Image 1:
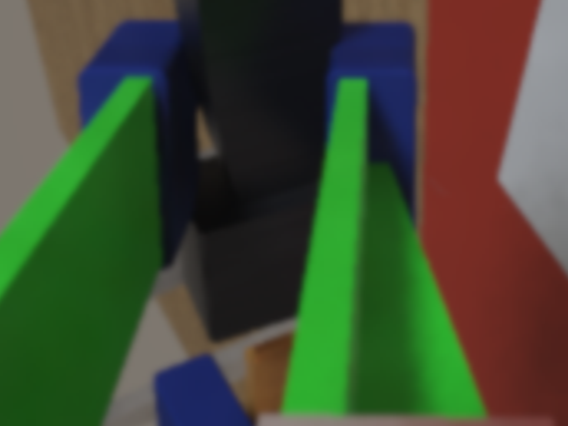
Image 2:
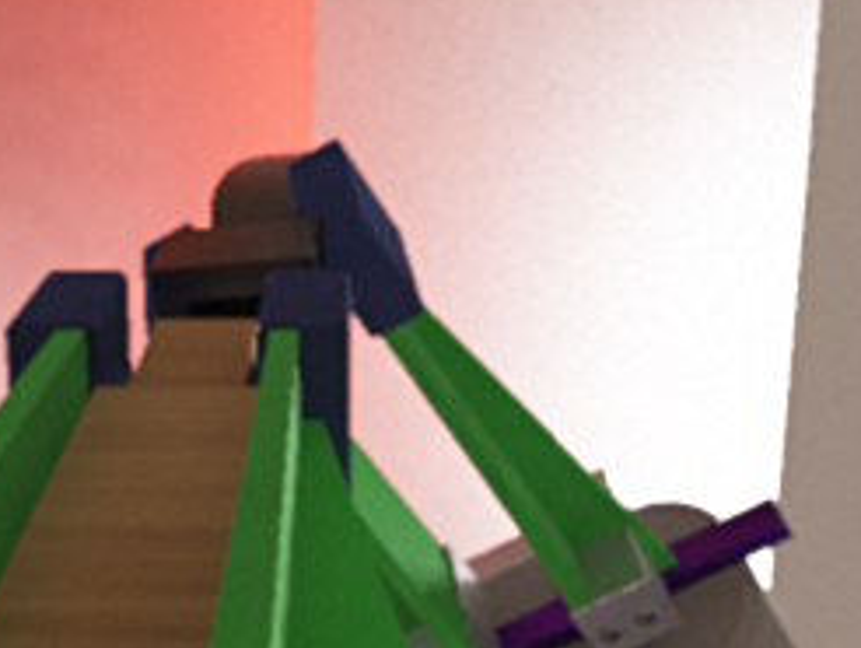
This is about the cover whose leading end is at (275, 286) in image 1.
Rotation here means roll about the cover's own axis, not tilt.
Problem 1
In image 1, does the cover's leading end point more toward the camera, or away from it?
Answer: Away

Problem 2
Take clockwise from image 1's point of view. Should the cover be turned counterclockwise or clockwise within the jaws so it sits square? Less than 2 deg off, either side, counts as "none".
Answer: Clockwise

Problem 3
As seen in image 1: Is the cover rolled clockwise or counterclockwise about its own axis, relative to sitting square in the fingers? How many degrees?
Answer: 25 deg counterclockwise

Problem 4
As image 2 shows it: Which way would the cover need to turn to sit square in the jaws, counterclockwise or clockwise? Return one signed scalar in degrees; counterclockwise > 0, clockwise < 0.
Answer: 25

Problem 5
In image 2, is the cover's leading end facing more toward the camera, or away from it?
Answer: Toward
